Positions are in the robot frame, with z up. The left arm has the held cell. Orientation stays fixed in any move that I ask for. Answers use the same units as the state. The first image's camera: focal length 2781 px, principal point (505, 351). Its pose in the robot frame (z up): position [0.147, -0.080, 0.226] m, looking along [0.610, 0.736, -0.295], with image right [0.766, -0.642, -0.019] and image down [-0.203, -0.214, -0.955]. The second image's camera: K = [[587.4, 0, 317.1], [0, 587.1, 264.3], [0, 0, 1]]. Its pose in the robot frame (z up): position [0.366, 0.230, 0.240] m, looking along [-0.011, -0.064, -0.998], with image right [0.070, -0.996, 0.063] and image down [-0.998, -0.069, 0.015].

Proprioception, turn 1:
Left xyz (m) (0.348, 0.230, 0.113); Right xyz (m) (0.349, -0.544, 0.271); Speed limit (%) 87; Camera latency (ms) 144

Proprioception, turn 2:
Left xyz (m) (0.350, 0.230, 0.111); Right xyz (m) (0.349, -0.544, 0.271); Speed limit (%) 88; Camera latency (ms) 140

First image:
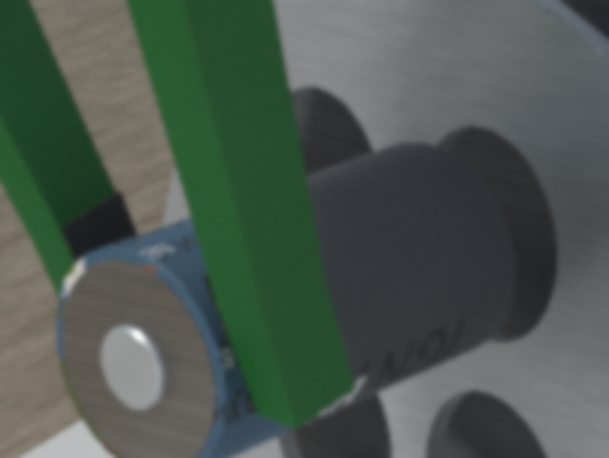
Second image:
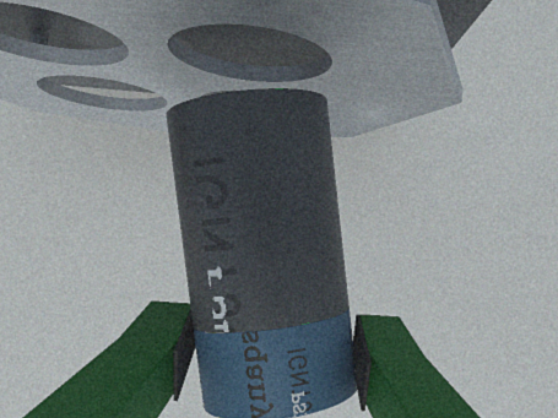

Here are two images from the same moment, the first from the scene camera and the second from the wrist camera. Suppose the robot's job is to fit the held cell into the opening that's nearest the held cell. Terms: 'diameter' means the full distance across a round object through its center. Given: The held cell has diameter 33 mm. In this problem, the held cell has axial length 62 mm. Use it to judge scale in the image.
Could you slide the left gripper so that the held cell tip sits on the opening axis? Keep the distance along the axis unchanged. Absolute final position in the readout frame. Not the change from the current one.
(0.350, 0.230, 0.111)
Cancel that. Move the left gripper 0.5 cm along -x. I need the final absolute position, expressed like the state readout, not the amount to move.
(0.345, 0.230, 0.111)
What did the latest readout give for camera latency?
140 ms
